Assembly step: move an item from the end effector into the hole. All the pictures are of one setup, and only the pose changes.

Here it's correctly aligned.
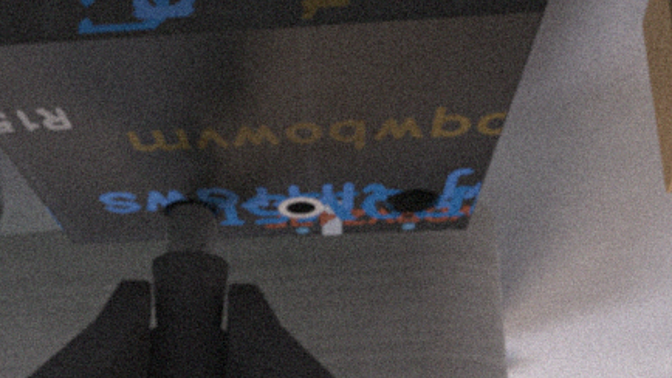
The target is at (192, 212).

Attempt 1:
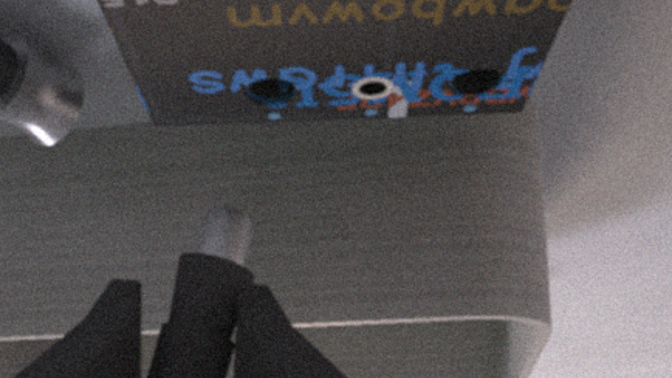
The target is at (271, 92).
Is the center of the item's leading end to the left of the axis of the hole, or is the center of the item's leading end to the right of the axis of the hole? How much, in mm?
Left, 6 mm
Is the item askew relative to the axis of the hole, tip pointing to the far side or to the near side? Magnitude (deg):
0 deg
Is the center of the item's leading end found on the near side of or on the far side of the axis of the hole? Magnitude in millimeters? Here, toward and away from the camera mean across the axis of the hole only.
Near side, 7 mm
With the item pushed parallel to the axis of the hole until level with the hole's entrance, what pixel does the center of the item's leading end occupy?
(234, 67)
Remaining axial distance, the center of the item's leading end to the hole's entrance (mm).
24 mm

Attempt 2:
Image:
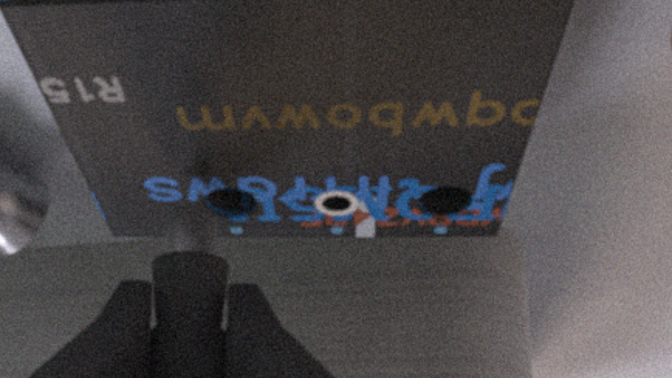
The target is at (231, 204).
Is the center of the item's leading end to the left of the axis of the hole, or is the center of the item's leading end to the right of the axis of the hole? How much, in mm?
Left, 6 mm
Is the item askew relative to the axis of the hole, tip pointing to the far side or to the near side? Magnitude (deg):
Near side, 6 deg
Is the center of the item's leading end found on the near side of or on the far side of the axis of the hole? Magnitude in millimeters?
Near side, 3 mm
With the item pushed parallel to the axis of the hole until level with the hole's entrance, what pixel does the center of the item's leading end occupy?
(194, 189)
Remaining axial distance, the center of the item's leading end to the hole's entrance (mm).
4 mm
